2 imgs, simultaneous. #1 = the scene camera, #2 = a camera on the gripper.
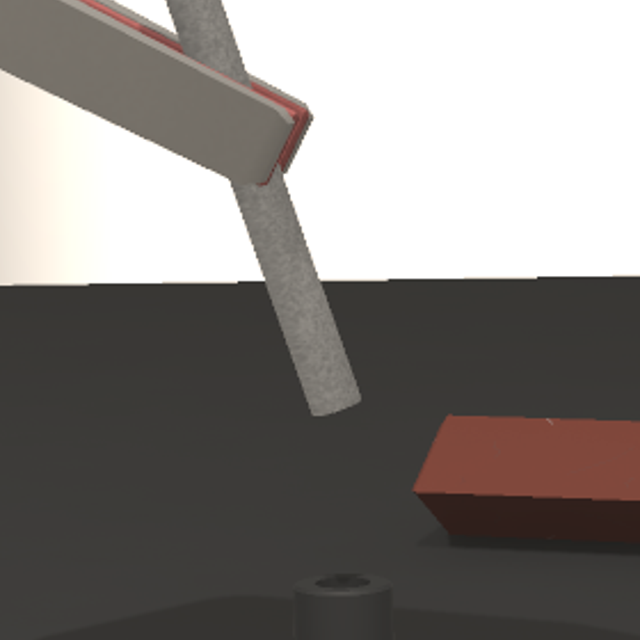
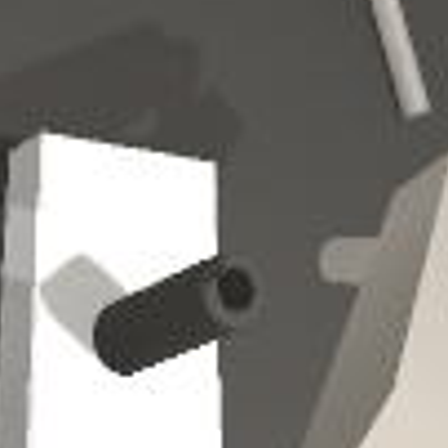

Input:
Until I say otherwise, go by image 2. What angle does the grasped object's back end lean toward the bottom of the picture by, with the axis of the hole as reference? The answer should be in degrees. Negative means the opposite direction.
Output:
11
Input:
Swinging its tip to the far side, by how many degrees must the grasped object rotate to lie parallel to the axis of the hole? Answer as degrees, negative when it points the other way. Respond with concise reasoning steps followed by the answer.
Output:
Tip at [337, 260]
10 mm back along its center line: [377, 260]
If it were straight, that would be at [386, 239]
The difference has a component of 13.2 px to the near side
At about 5.59 px/mm, that's 13.2 / 5.59 = 2.4 mm
Its back end leans asin(2.4 / 10) = 14° that way, so its tip points to the far side
So: -14
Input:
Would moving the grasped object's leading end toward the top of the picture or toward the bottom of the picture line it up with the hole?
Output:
up
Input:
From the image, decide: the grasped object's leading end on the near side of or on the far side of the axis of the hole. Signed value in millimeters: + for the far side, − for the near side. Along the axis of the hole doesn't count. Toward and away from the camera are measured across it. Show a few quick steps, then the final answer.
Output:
Image 2: tip at [337, 260], hole at [236, 289]
Image 1: tip at [337, 407], hole at [342, 582]
Let g be the gap along the axis, d the offset away from image 2's camera, and s the offset downward in image 2
s ≈ 1.9 mm
In image 2 it looks 13.7 mm out along the axis: 0.62 g + 0.78 d - 0.01 s = 13.7
In image 1 it looks 19.7 mm out along the axis: 0.98 g - 0.11 d - 0.16 s = 19.7
Solving: g = 20.6 mm, d = 1.3 mm
So: 1.3
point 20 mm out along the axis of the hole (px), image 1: [338, 409]
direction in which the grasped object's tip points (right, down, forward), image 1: [0.30, 0.92, 0.23]
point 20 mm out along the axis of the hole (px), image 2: [324, 250]
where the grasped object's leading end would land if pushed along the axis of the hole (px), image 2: [246, 299]
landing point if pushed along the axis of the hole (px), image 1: [341, 586]
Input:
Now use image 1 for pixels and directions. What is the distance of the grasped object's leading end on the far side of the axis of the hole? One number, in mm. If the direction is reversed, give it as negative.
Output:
-2.2
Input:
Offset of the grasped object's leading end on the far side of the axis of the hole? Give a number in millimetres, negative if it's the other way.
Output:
-2.2
